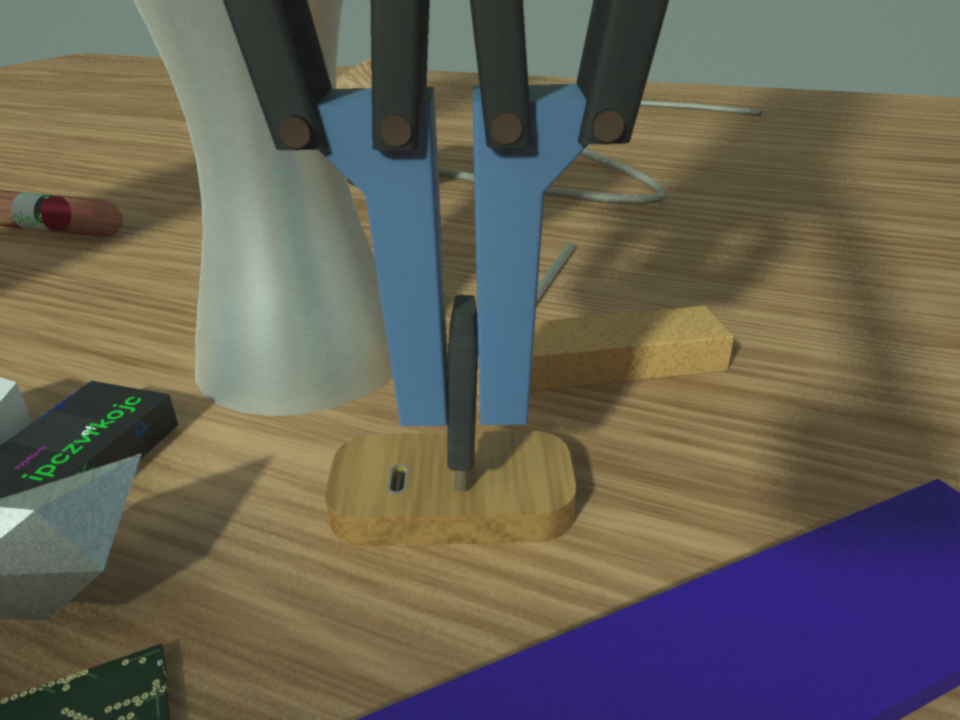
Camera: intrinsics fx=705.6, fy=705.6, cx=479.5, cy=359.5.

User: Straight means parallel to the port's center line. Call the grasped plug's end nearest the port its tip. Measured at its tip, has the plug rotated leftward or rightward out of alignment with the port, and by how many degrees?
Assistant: Leftward, 3.0°

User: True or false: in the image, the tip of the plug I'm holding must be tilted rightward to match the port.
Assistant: True

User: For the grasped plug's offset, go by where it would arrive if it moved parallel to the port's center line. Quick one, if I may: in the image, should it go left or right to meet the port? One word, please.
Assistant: left

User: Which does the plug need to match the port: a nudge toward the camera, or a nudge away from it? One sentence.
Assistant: It needs a nudge away from the camera.

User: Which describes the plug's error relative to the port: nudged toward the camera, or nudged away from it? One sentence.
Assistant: It's nudged toward the camera.
